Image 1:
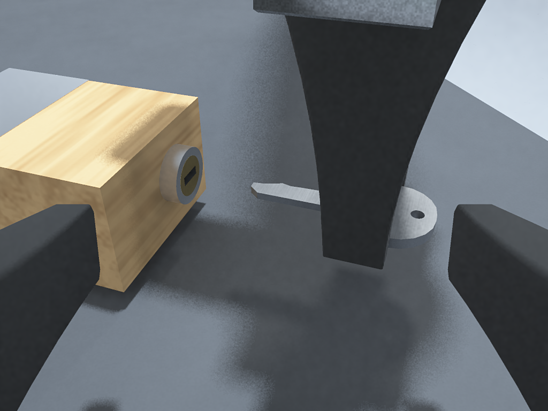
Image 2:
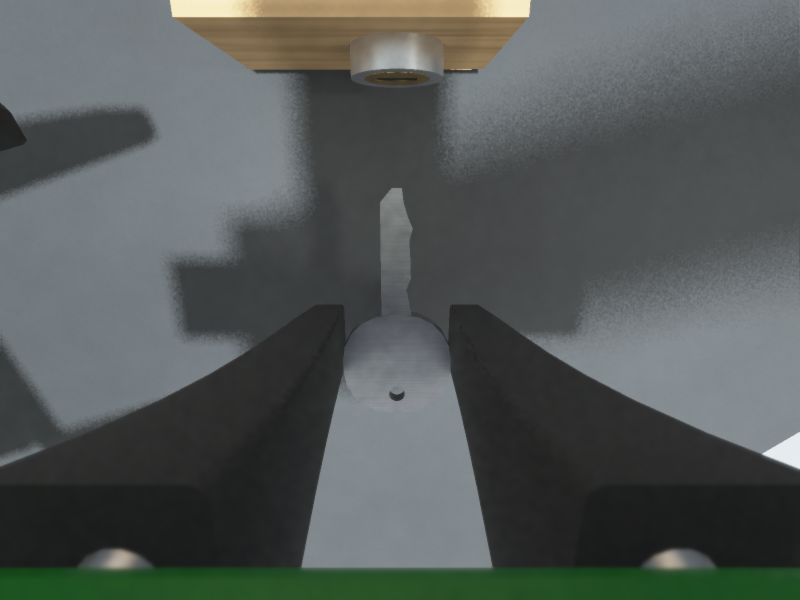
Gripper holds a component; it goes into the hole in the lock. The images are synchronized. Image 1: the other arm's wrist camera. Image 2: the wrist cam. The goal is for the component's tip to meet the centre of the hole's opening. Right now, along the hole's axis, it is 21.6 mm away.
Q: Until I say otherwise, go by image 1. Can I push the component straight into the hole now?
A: Yes. It's lined up and straight, so guide it straight in.
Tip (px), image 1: (252, 187)
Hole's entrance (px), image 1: (190, 175)
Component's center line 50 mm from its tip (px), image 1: (414, 218)
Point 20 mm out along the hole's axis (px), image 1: (247, 187)
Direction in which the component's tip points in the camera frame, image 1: [-0.95, -0.19, 0.26]
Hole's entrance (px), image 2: (397, 79)
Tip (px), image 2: (396, 187)
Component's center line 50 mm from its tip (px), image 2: (396, 388)
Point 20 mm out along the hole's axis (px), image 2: (397, 180)
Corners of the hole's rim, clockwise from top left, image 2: (376, 77), (417, 77), (416, 80), (377, 80)
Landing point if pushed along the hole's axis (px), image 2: (396, 78)
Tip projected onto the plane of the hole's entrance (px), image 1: (189, 175)
